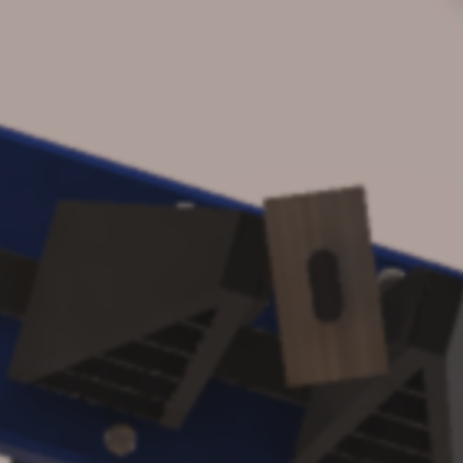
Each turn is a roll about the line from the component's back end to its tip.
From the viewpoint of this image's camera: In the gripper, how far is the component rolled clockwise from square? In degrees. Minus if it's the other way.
-25

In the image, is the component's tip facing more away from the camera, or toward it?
toward

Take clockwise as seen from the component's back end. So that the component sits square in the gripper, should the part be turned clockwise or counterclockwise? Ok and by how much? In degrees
counterclockwise, 25 degrees

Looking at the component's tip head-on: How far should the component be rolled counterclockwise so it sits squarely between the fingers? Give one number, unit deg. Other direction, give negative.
-25
